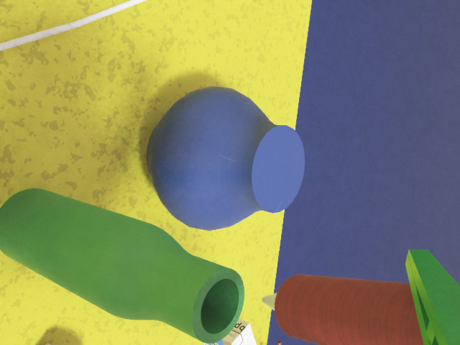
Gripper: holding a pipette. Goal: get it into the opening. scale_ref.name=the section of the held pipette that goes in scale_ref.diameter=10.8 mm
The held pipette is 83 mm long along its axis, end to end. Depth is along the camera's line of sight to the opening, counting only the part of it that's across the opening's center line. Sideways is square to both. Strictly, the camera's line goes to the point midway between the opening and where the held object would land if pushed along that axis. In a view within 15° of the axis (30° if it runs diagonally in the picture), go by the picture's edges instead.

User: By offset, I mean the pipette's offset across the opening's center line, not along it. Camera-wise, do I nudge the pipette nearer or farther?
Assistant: nearer
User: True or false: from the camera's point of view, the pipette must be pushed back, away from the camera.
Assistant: False
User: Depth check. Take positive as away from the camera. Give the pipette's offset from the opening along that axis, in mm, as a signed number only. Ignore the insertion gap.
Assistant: +6.9
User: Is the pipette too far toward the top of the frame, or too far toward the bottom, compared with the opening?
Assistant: Too far toward the top
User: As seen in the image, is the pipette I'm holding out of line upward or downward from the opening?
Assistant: upward
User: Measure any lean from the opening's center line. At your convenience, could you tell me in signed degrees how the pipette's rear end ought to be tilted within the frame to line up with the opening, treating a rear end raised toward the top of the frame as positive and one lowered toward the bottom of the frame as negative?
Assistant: -6°
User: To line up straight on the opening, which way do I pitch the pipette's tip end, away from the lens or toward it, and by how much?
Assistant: Toward the lens, 23°
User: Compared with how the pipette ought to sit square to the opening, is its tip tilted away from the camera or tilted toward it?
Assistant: Away from the camera
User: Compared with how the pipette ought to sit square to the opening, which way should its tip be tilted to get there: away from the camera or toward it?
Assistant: Toward it
